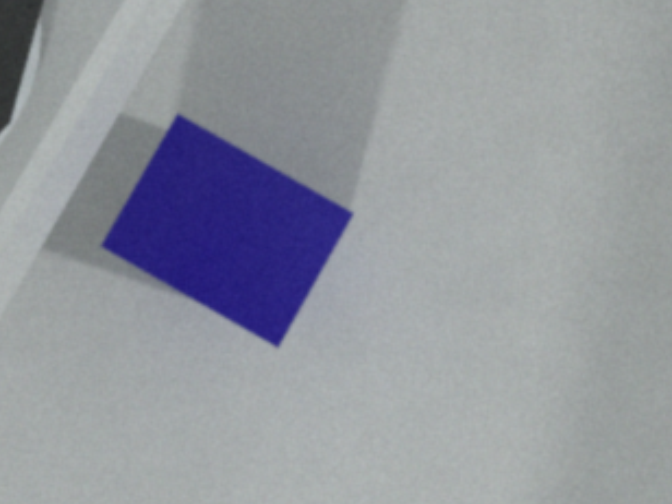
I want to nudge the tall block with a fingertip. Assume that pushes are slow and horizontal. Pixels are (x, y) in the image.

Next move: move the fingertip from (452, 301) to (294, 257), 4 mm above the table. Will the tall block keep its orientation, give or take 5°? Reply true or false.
true
